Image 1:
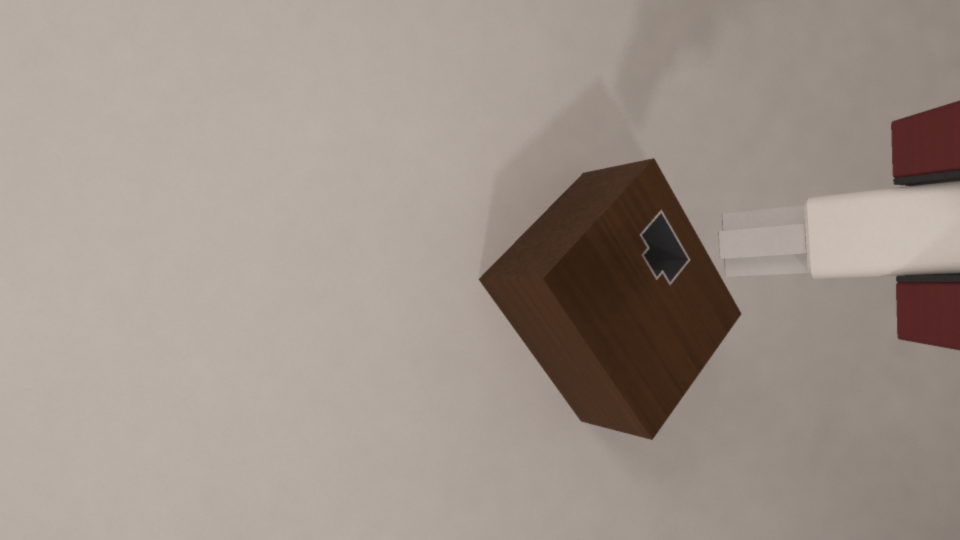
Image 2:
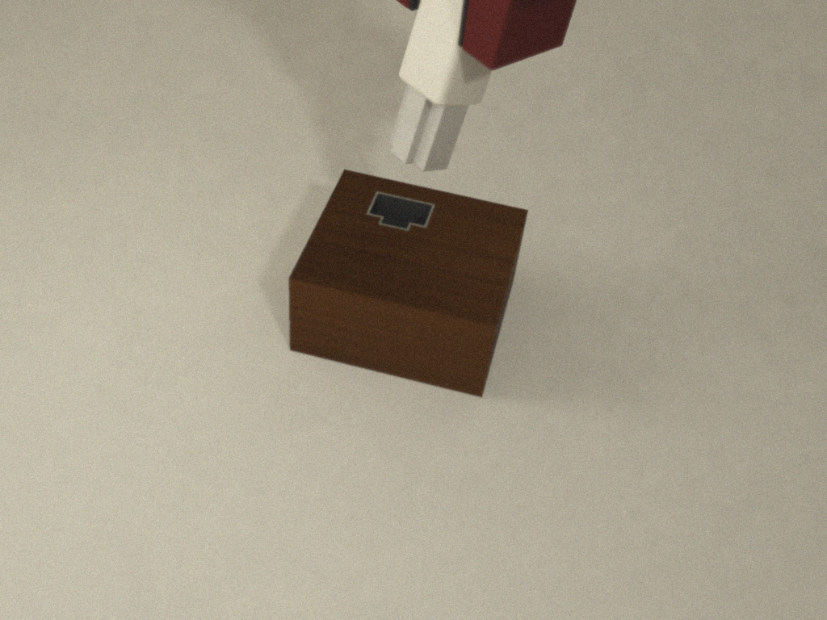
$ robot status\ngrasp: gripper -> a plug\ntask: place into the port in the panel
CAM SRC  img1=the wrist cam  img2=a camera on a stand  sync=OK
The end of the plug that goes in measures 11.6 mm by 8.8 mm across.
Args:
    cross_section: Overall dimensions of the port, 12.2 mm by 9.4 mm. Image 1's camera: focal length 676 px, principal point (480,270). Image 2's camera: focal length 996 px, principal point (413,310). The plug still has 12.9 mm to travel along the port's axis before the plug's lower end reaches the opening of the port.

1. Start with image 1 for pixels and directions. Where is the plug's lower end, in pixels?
(729,245)
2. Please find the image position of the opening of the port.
(665,247)
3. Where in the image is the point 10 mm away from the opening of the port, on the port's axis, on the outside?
(706,245)
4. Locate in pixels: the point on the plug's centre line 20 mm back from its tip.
(847,236)
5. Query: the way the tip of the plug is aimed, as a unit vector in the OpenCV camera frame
[-0.76, 0.05, 0.65]
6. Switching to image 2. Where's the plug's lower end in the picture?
(417,157)
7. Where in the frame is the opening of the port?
(400,209)
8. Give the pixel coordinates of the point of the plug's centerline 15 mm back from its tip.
(439,90)
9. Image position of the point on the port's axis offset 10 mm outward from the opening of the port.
(404,172)
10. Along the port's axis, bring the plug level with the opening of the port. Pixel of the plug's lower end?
(412,205)
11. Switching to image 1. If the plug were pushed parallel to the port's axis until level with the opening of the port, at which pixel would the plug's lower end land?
(675,248)
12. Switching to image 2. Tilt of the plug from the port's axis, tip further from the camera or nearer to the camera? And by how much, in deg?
12° nearer
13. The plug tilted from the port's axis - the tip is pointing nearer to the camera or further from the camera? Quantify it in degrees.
12° nearer
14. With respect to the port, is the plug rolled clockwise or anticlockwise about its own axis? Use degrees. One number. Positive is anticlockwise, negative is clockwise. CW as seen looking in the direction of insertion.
-39
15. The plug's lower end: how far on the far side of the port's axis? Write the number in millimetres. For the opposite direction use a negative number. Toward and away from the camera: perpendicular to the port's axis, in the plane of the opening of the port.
1.8
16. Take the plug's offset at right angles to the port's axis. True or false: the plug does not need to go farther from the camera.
True
